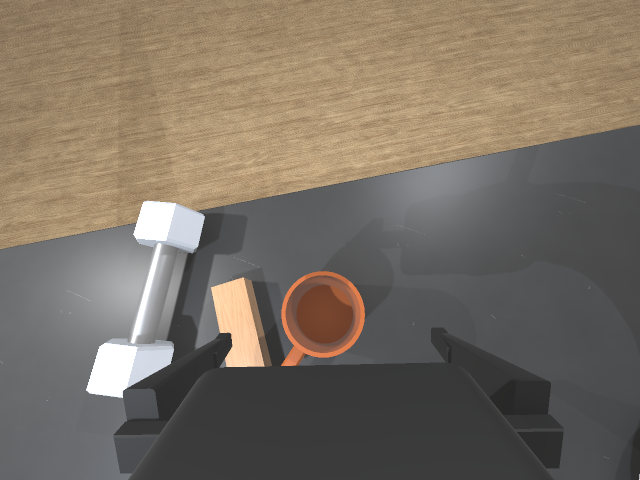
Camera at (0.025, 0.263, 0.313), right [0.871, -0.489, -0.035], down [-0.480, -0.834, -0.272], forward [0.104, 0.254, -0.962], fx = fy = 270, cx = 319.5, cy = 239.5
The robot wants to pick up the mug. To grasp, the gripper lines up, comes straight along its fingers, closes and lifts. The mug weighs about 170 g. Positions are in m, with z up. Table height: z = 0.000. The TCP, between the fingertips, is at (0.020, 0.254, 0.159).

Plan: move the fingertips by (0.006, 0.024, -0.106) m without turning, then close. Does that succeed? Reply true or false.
true

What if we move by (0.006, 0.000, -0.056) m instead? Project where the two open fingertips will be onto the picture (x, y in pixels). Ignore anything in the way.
(265, 329) and (409, 325)

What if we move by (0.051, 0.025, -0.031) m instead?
(298, 264) and (453, 259)

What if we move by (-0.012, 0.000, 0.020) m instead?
(194, 356) and (424, 350)
